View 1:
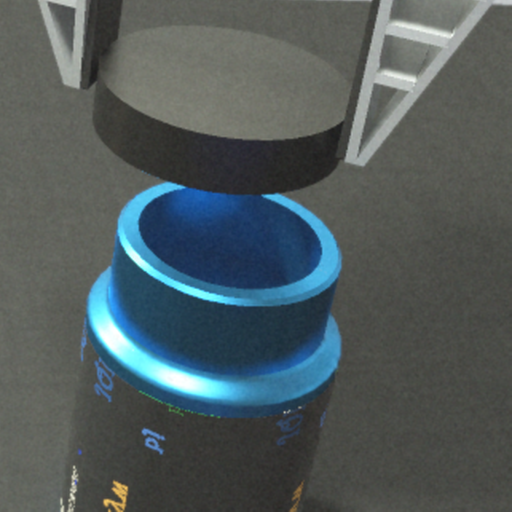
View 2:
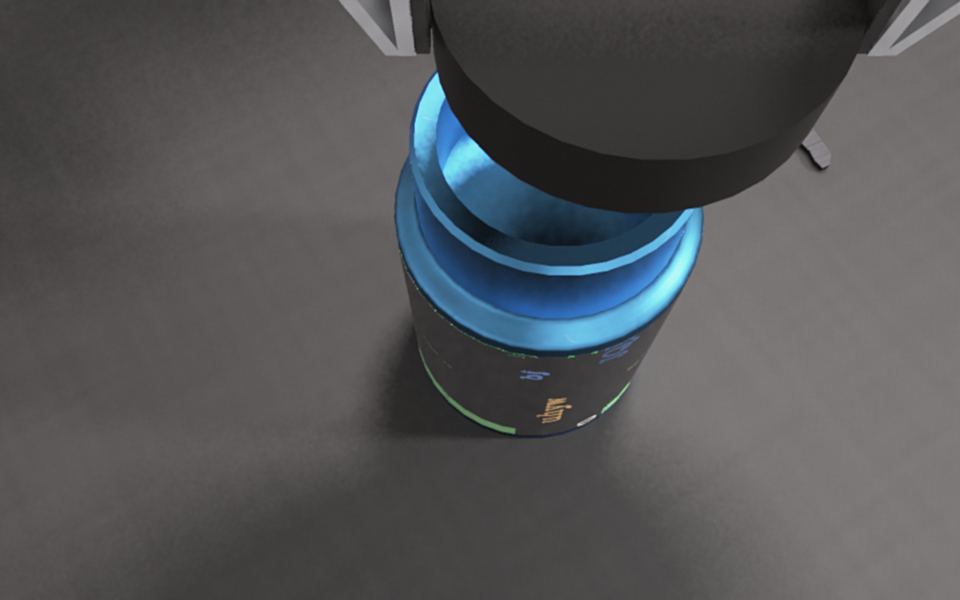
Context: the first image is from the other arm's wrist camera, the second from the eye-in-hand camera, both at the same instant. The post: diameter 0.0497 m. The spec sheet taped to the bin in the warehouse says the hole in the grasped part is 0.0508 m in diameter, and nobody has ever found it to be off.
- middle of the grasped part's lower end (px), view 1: [215, 130]
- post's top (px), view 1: [229, 234]
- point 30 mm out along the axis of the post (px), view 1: [252, 115]
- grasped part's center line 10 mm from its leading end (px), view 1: [222, 89]
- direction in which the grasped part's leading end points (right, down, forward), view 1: [-0.08, 0.88, 0.47]
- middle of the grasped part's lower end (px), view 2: [629, 42]
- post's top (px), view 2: [559, 134]
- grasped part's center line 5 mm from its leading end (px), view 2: [635, 16]
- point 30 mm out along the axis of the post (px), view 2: [580, 4]
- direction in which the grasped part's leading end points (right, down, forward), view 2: [0.00, 0.38, 0.92]
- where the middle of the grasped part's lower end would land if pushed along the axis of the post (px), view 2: [605, 139]
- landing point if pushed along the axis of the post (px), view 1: [199, 222]
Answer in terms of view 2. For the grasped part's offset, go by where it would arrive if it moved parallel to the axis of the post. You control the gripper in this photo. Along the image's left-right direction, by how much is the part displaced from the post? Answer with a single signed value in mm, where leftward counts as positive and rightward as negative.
-7.4 mm
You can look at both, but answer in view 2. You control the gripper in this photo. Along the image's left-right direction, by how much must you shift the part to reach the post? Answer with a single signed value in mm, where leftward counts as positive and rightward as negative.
+7.4 mm
